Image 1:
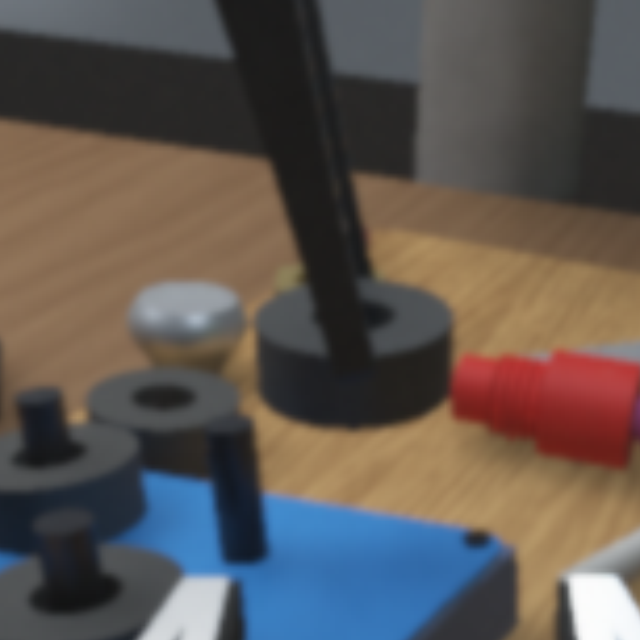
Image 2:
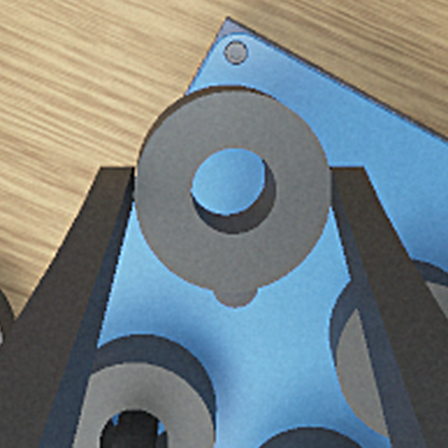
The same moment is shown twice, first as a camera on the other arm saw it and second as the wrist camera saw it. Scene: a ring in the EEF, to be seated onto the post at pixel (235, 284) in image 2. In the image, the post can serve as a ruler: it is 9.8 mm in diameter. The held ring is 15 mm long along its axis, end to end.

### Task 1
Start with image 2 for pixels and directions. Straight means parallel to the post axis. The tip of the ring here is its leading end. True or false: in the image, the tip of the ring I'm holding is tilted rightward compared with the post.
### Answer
False
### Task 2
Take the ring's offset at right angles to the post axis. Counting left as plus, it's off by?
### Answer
1.8 mm
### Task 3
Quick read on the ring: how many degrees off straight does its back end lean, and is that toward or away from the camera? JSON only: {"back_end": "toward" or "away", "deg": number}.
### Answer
{"back_end": "toward", "deg": 3}
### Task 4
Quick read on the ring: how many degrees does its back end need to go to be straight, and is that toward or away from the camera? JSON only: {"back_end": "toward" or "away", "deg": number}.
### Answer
{"back_end": "away", "deg": 3}
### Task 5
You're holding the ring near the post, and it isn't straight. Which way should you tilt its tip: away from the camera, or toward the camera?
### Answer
toward
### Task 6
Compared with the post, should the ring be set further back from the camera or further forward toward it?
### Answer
Further back
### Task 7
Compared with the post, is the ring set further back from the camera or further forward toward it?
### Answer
Further forward
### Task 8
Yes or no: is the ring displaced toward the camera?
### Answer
Yes
